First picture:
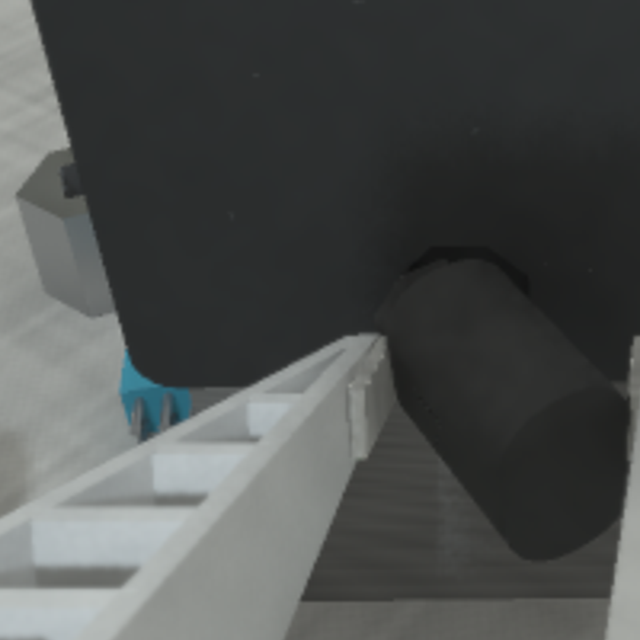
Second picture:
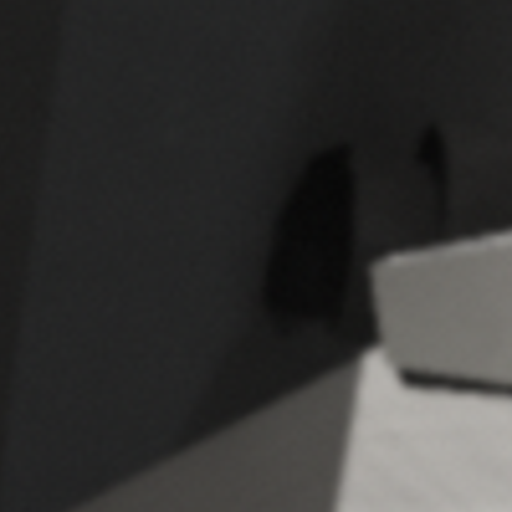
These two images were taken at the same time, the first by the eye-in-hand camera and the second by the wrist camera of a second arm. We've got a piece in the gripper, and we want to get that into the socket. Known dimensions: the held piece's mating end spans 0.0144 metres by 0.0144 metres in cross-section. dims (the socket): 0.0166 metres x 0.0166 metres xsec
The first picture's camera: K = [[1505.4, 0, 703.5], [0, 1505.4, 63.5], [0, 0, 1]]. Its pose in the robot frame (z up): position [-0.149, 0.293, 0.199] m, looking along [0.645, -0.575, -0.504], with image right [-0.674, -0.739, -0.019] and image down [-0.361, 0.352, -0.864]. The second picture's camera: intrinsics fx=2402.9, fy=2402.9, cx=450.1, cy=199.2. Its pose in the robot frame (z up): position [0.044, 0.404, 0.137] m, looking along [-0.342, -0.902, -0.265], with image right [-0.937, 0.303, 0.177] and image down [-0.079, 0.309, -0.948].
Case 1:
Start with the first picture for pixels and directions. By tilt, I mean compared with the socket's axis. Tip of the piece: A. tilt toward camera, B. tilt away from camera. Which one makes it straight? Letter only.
A
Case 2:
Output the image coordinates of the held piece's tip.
[428, 311]
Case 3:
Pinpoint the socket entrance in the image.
[465, 298]
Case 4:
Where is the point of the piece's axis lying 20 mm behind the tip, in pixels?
[504, 400]
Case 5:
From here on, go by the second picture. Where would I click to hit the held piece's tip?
[338, 248]
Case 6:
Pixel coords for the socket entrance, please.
[314, 241]
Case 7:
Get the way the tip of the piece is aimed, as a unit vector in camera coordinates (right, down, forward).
[-0.97, -0.10, -0.22]
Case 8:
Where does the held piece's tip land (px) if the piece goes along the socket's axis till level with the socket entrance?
[295, 234]
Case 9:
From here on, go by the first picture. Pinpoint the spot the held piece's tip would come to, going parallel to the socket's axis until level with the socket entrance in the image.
[433, 290]
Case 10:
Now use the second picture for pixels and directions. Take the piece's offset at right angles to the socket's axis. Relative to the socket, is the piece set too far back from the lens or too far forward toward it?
Too far forward toward the lens, 4.1 mm.
